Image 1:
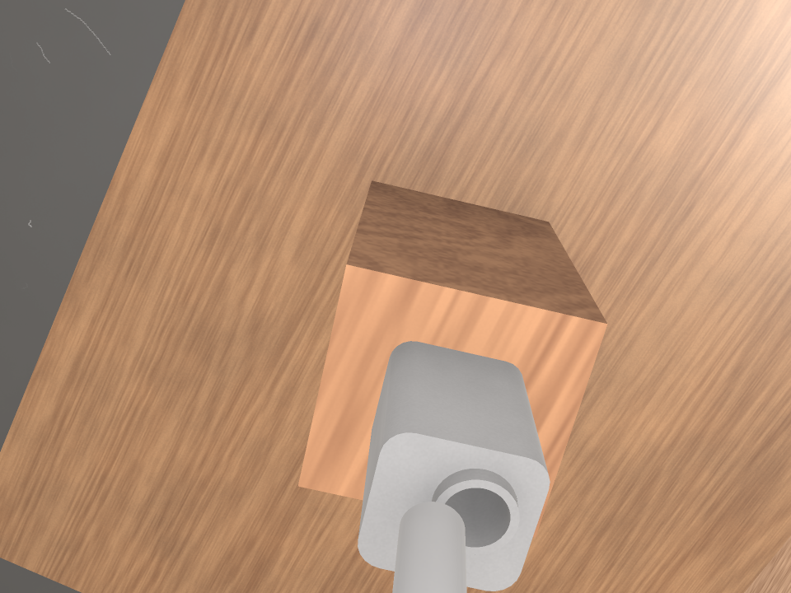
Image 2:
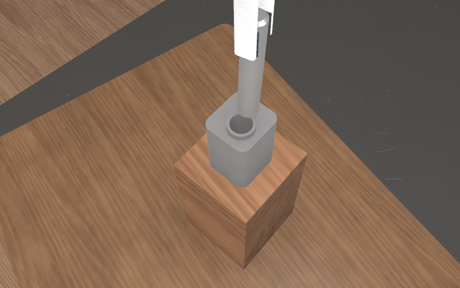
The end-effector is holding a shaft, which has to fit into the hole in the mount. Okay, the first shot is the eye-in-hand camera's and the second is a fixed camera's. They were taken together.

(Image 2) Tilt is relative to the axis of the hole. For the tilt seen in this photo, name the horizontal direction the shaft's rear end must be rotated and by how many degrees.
Left, 2°
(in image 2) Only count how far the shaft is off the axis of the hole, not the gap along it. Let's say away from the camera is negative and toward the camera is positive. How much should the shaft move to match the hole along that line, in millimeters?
+10 mm
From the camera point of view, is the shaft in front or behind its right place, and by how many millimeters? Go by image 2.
Behind, 10 mm
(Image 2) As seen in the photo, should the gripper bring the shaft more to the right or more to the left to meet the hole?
It should bring it more to the left.
